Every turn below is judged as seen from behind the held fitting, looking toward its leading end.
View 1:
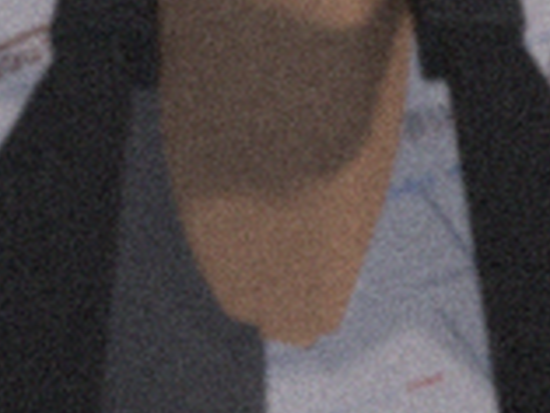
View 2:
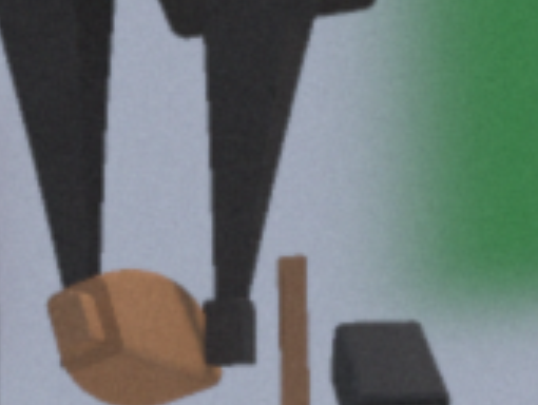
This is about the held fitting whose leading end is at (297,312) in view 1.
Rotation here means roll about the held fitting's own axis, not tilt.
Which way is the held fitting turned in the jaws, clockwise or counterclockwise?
clockwise

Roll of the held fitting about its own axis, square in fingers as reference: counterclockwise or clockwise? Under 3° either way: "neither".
clockwise
